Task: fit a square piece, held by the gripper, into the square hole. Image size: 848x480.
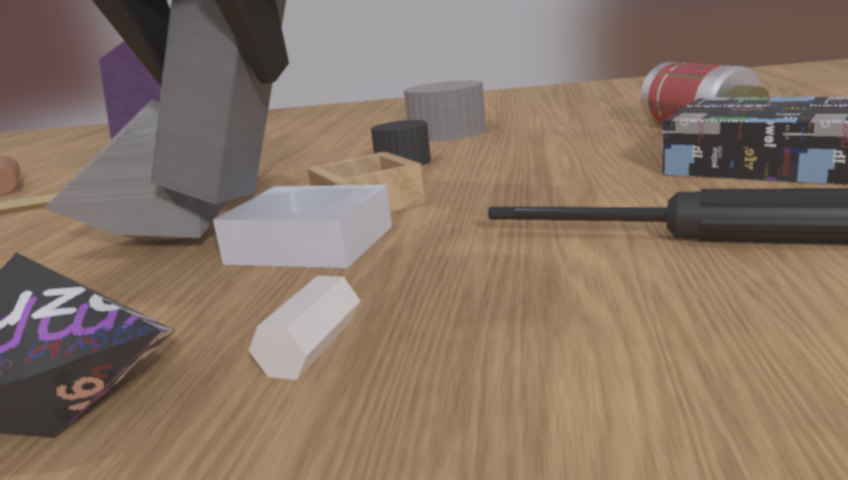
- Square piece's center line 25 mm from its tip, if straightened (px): (189, 118)
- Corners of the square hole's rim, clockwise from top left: (252, 212), (290, 190), (354, 189), (322, 212)
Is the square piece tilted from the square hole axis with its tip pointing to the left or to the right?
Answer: Left
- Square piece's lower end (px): (204, 187)
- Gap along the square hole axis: 9.8 mm
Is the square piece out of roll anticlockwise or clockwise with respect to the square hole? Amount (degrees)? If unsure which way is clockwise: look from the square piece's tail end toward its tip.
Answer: 0 degrees
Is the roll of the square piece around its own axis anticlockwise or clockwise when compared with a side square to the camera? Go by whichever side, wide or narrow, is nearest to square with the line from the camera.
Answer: Clockwise
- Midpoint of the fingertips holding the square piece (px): (226, 78)
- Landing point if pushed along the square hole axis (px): (210, 212)
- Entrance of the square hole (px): (305, 200)
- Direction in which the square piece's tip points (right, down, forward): [-0.23, 0.93, 0.30]
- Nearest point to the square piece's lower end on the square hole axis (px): (300, 175)
